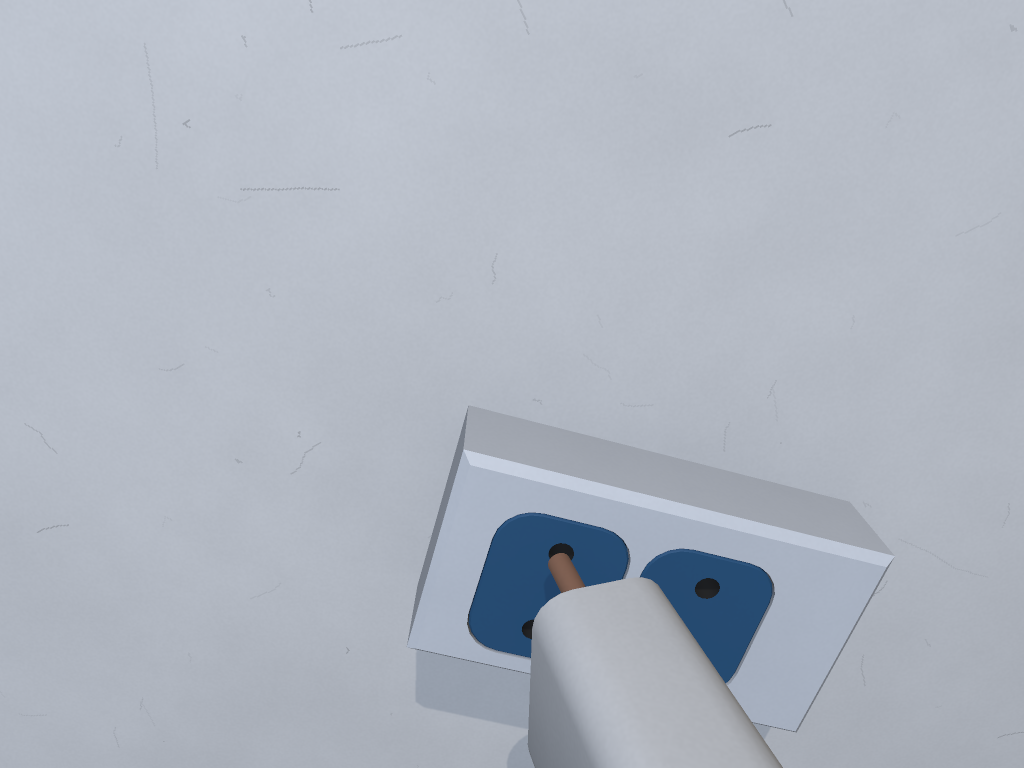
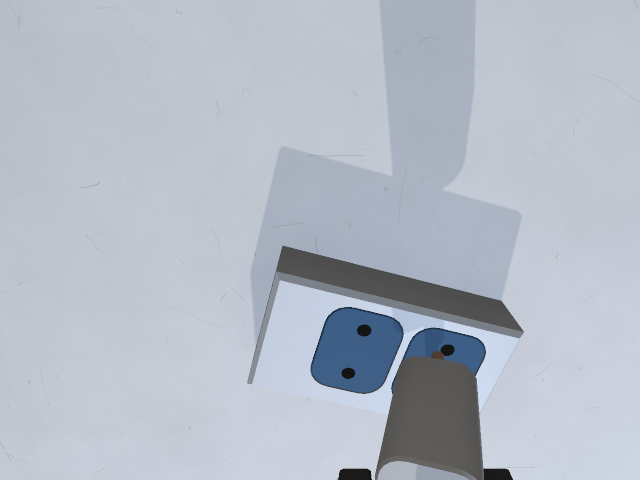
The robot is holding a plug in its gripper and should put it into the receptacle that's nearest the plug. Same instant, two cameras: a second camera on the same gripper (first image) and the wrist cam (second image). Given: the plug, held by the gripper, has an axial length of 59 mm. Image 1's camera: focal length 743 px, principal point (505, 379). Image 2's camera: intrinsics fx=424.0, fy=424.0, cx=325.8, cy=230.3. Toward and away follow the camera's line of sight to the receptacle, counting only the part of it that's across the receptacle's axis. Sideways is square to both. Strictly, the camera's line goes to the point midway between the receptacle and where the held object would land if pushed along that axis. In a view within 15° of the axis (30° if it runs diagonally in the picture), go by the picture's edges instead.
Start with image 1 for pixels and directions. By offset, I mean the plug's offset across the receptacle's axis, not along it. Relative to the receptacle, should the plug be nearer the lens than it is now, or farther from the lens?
Farther

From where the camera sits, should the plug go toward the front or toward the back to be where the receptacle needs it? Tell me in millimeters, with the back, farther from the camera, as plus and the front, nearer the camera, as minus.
+1 mm

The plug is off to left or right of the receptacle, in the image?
Right

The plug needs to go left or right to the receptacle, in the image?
Left

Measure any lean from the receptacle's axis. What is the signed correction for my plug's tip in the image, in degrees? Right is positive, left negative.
16°

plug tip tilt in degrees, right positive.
-16

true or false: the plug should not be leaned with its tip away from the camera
false

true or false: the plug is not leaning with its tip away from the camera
true

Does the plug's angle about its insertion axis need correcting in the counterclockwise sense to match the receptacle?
No.

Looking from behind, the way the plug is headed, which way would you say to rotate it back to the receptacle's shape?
Clockwise.

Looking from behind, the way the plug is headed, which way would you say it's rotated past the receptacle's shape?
Counterclockwise.
